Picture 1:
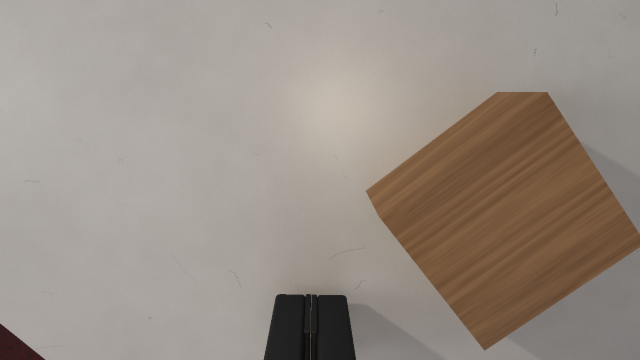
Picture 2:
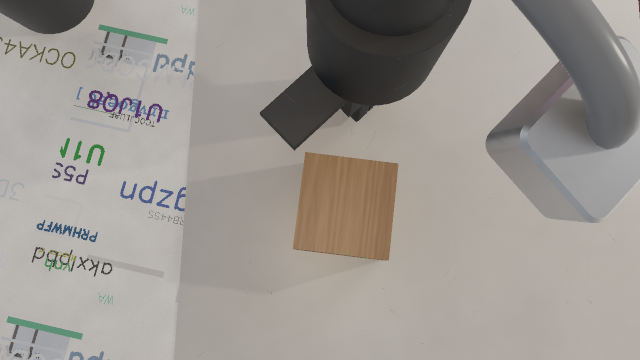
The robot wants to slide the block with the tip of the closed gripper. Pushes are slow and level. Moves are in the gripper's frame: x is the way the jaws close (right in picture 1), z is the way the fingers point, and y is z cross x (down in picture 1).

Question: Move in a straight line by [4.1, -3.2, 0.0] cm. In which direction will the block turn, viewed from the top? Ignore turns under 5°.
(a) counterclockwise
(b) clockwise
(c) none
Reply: c

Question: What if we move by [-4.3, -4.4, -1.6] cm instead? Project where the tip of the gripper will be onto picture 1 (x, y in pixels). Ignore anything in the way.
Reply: [167, 216]

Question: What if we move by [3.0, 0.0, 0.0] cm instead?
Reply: [393, 324]
